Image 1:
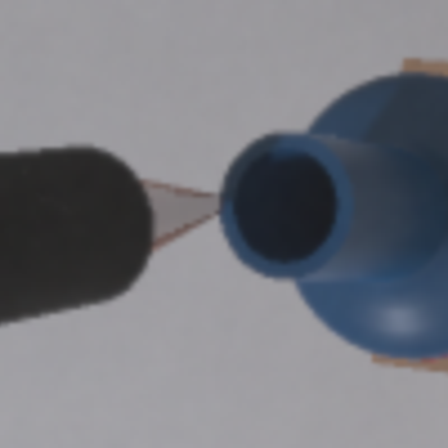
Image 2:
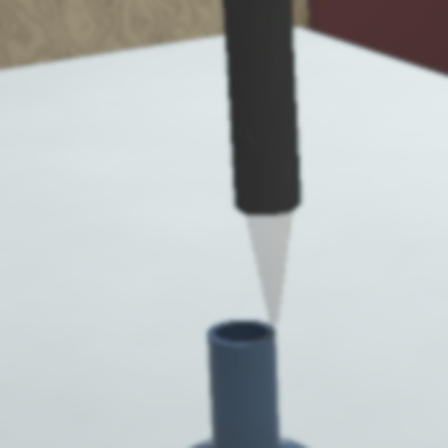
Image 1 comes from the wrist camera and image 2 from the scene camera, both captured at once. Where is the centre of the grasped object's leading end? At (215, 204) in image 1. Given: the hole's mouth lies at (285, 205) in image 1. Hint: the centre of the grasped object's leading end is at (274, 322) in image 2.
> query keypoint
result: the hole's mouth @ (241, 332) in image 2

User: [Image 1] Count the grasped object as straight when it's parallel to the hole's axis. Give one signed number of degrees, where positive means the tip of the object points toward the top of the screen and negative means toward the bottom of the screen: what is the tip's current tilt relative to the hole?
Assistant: 6
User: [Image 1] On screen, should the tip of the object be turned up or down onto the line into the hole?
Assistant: down
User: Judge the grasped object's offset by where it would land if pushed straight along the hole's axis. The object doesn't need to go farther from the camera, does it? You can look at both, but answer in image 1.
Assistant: No, it doesn't.
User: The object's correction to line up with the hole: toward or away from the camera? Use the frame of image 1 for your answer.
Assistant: Toward
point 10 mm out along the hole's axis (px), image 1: (230, 201)
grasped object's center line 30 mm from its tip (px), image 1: (21, 235)
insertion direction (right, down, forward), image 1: [0.38, 0.00, 0.92]
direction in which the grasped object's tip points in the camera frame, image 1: [0.38, -0.11, 0.92]
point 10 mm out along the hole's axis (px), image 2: (239, 278)
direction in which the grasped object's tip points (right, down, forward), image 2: [0.07, 0.98, 0.17]
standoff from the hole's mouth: 1.1 mm
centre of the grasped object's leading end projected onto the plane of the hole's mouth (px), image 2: (274, 328)
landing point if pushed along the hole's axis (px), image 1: (222, 205)
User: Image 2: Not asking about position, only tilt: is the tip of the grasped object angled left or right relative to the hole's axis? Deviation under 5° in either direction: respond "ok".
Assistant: ok
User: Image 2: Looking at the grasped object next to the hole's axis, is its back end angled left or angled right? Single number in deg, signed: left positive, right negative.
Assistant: +1
